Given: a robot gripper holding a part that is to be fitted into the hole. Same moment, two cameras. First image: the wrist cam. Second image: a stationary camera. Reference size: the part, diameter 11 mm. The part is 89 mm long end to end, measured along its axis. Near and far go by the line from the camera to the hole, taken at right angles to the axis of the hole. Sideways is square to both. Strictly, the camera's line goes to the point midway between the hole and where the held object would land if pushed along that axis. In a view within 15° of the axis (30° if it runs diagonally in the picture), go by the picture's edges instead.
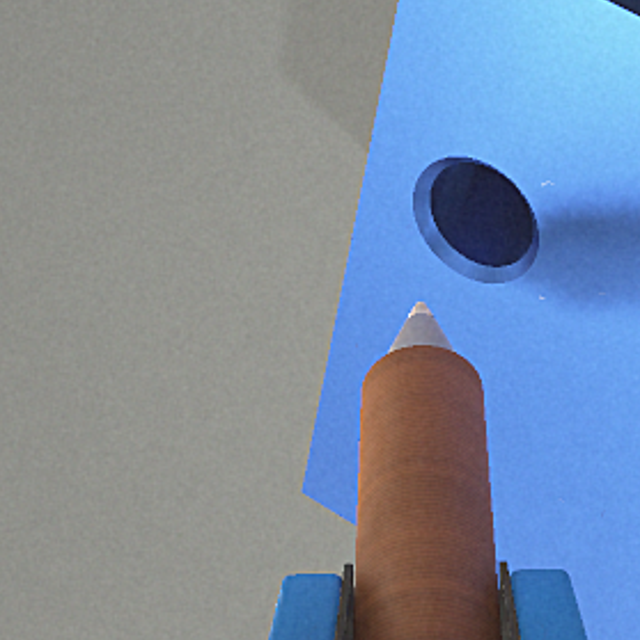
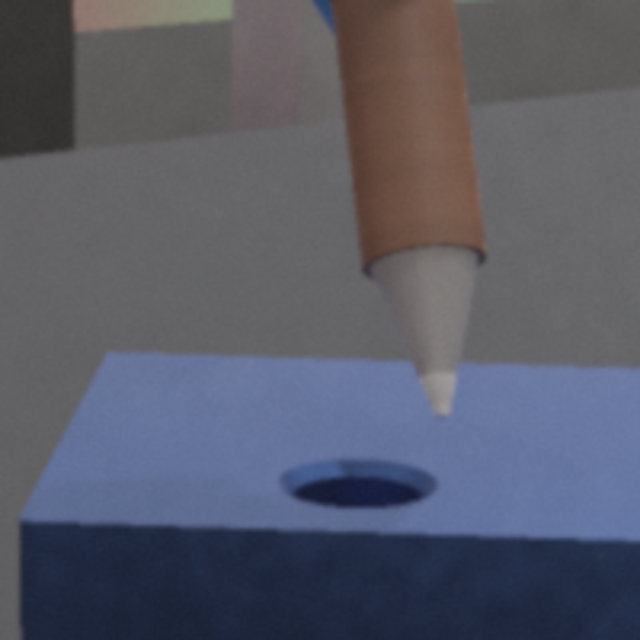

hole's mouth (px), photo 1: (474, 221)
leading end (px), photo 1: (420, 306)
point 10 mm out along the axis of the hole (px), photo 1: (421, 274)
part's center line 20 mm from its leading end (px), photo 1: (423, 440)
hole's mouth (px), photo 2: (358, 483)
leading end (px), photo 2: (442, 415)
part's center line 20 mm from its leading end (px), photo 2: (416, 194)
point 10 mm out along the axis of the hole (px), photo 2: (360, 371)
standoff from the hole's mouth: 6.5 mm
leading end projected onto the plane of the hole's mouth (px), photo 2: (440, 488)
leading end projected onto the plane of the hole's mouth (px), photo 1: (453, 272)

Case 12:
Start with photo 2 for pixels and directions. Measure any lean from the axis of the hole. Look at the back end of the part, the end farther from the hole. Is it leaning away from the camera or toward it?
Away

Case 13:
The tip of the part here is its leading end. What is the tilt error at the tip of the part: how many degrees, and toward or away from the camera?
30.4° toward the camera

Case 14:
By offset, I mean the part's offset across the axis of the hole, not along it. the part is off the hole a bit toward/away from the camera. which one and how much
toward, 0.9 mm

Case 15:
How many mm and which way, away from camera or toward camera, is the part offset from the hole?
0.9 mm toward the camera.

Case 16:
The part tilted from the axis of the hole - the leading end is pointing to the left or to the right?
right

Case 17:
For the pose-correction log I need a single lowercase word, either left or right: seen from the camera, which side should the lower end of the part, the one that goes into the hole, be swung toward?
left

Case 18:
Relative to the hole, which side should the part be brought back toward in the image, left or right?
Left

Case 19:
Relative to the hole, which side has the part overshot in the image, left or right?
Right
